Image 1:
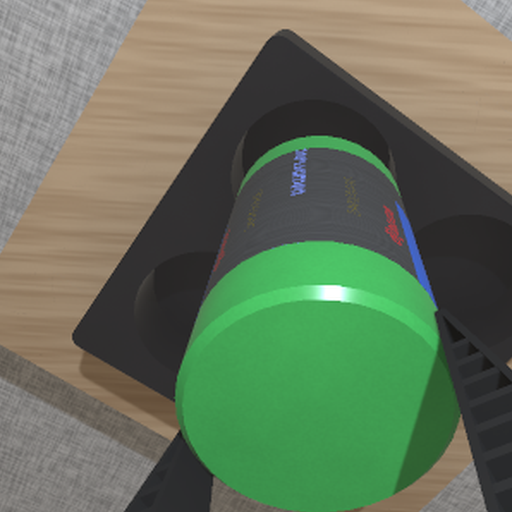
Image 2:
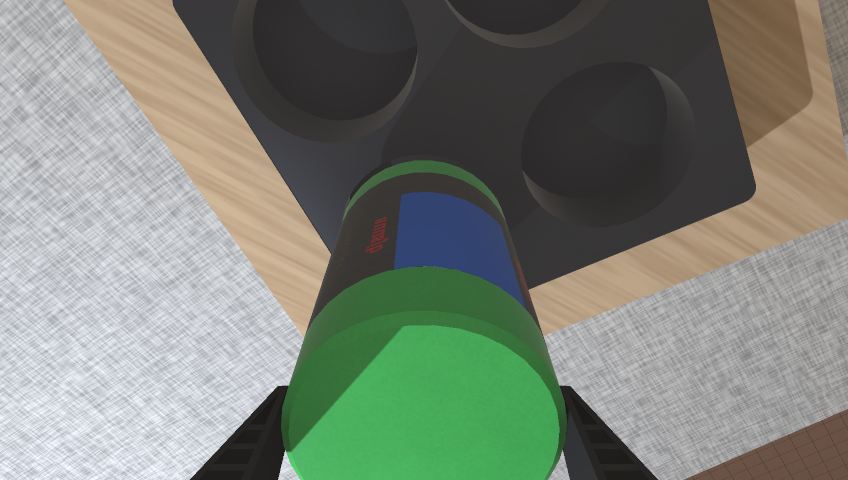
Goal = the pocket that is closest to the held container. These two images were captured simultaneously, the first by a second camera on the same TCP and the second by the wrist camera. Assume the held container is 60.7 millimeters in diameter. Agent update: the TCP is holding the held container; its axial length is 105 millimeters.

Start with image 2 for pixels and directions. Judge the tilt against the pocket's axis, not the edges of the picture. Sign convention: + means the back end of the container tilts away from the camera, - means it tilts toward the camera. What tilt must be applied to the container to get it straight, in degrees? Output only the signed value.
+3
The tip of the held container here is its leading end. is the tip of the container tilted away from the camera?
yes
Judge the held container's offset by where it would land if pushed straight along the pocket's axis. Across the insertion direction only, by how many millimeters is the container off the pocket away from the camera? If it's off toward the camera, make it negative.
-6.7 mm
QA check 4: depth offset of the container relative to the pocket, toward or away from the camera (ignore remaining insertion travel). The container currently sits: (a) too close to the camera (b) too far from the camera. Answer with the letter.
a
